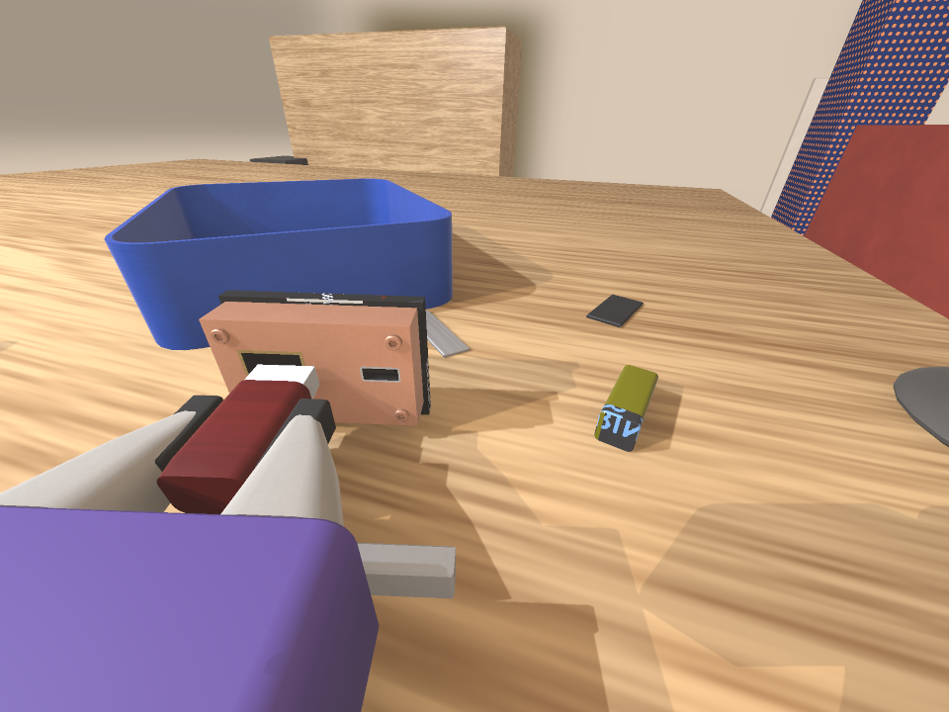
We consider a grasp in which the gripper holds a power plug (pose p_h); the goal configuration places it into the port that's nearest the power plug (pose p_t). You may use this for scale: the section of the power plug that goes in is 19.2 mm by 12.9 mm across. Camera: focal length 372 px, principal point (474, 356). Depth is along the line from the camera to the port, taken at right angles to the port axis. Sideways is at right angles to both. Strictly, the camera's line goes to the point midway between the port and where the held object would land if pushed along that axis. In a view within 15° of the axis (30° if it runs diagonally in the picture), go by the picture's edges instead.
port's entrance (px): (275, 370)
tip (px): (291, 380)
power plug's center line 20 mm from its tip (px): (262, 421)
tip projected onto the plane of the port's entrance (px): (293, 377)
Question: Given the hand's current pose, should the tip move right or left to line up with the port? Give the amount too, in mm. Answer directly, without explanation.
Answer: 6 mm left
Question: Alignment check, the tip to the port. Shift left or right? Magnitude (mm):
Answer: 6 mm left
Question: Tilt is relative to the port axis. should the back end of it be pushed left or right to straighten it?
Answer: left
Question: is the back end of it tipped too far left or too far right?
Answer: right
